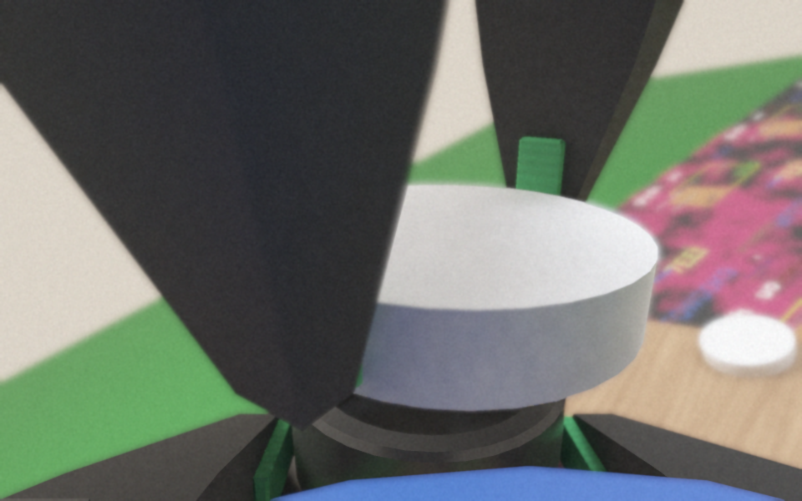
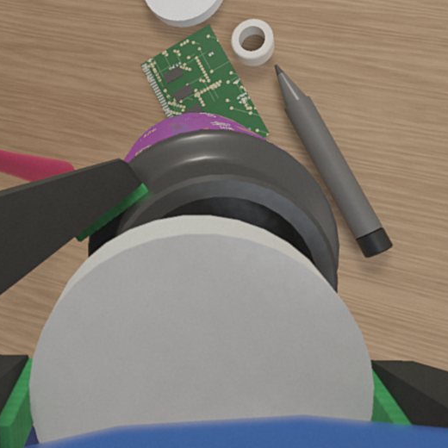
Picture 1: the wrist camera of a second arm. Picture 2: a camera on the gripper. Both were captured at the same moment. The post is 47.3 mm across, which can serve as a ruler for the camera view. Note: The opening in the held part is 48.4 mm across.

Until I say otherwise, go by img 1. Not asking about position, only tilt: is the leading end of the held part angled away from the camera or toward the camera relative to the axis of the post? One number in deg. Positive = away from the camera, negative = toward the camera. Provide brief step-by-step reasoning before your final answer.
Leading end at [447, 299]
10 mm back along its center line: [449, 235]
If it were straight, that would be at [449, 235]
The difference has a component of 0.0 px away from the camera
At about 2.19 px/mm, that's 0.0 / 2.19 = 0.0 mm
Its tail end leans asin(0.0 / 10) = 0° that way
Answer: 0
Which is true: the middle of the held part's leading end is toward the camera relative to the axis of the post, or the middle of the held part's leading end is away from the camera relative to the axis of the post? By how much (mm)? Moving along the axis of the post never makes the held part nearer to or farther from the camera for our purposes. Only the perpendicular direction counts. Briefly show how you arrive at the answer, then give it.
Img 1: leading end at [447, 299], post at [426, 360]
Img 2: leading end at [196, 362], post at [221, 290]
Let g be the gap along the axis, d the offset away from img 1's camera, and s the offset to the right in img 1
s ≈ 3.2 mm
In img 1 it looks 8.9 mm out along the axis: 0.85 g + 0.52 d - 0.01 s = 8.9
In img 2 it looks -7.3 mm across the axis (right is positive): 0.96 d + 0.28 s = -7.3
Solving: g = 15.7 mm, d = -8.5 mm
Answer: 8.5 mm toward
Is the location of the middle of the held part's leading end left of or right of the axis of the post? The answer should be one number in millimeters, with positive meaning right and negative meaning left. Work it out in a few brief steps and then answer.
Leading end at [447, 299], post at [426, 360]
Gap along the axis ≈ 15.8 mm
Pushed straight on, it lands at [444, 390]
Its miss has a component of 19.1 px right
Scale that way ≈ 6.04 px/mm
Offset = 19.1 / 6.04 = 3.2 mm
Answer: 3.2
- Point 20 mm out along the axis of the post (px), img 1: [428, 252]
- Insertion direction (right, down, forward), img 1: [0.00, 0.95, 0.32]
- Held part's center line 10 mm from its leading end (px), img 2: [199, 394]
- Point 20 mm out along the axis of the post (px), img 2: [232, 335]
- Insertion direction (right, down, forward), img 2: [0.03, -0.18, 0.98]
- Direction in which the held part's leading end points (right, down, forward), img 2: [0.03, -0.18, 0.98]
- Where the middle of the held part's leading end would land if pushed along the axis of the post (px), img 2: [192, 323]
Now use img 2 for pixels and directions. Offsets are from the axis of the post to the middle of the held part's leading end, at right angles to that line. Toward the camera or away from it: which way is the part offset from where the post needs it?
Away
